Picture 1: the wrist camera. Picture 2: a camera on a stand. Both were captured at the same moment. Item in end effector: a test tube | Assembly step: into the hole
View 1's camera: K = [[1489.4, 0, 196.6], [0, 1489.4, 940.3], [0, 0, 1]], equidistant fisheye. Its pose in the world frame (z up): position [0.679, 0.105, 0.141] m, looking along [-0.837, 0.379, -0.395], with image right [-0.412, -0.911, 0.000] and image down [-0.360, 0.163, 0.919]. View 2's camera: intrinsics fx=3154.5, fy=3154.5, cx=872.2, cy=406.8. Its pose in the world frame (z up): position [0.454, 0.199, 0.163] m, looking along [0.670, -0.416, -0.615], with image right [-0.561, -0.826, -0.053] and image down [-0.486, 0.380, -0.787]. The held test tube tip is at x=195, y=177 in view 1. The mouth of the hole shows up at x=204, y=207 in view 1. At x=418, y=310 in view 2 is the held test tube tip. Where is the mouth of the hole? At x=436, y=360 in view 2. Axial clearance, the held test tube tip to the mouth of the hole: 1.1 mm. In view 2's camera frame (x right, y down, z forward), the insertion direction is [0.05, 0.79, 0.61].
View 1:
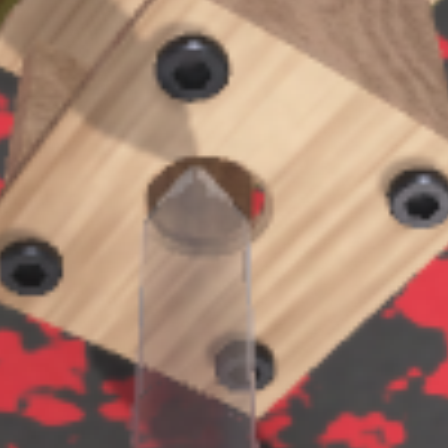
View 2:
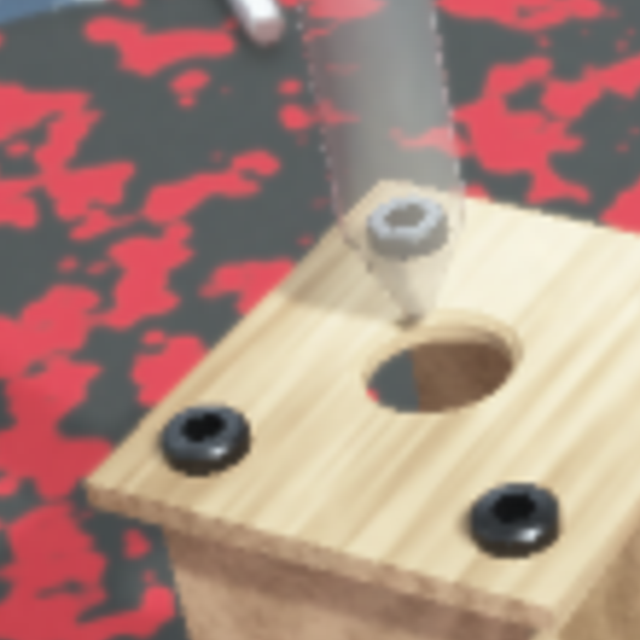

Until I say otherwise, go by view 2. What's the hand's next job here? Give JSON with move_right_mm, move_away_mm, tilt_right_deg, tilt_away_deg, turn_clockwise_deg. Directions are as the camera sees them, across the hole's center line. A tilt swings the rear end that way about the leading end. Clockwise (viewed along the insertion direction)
{"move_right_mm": 0.6, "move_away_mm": -4.2, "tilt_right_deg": 0, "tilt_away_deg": 0, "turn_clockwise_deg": 0}
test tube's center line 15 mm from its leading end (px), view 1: x=195, y=299
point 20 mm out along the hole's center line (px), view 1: x=205, y=375
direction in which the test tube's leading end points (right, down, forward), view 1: [0.00, -0.92, 0.39]
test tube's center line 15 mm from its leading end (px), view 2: x=384, y=116
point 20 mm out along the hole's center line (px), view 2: x=390, y=96
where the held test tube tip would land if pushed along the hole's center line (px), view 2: x=421, y=324
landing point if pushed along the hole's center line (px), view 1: x=195, y=168
